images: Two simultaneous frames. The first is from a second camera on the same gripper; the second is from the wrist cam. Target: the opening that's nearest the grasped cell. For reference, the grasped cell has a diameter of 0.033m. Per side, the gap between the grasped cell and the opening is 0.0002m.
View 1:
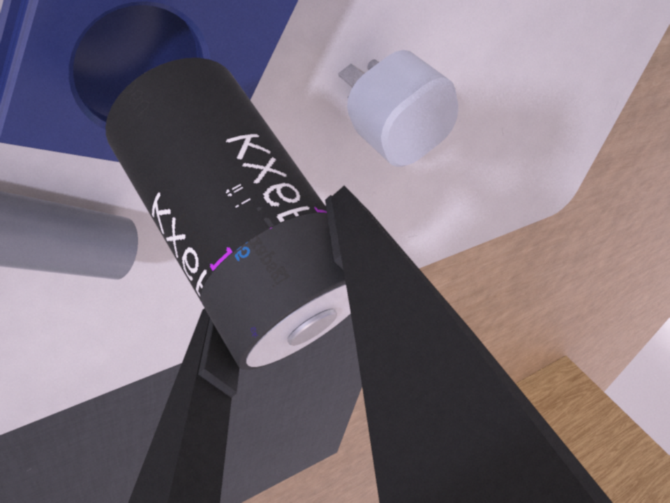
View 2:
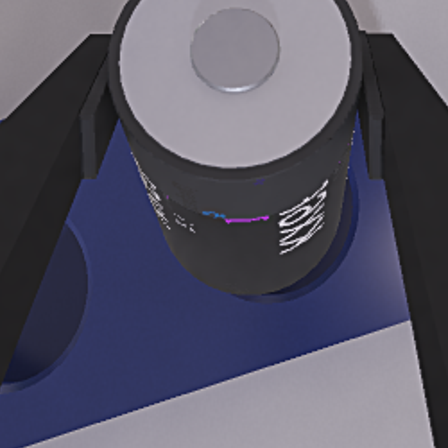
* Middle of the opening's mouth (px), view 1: (144, 73)
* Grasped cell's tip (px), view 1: (173, 113)
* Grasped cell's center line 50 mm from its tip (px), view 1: (282, 281)
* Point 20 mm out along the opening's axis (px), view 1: (174, 113)
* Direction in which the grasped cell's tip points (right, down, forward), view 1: [-0.54, -0.78, 0.31]
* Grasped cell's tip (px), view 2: (250, 196)
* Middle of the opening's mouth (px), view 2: (268, 202)
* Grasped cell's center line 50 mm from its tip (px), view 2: (238, 86)
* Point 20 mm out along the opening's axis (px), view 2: (249, 197)
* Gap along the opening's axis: 19.7 mm
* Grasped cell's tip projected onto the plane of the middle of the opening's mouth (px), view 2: (268, 202)
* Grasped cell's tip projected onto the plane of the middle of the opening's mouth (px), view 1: (144, 74)
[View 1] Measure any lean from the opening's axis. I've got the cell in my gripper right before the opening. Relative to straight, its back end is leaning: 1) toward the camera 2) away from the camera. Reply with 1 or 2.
2
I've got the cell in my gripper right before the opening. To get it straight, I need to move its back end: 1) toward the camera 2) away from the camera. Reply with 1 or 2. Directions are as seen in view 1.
1
